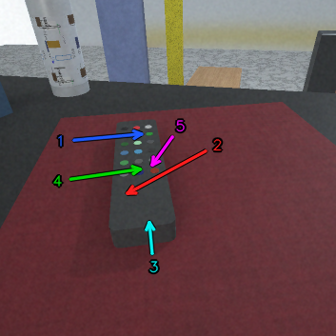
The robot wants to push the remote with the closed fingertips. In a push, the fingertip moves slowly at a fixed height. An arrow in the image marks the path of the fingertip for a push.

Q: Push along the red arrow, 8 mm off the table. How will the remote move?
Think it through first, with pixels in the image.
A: The push goes from (205, 151) to (127, 193).
In the image, it goes mostly left.
The center of mass is at (139, 167).
The push's line passes below the center of mass.
Pushing left, below the center of mass, turns it clockwise.
Answer: It slides, and turns clockwise by about 25° (seen from above).
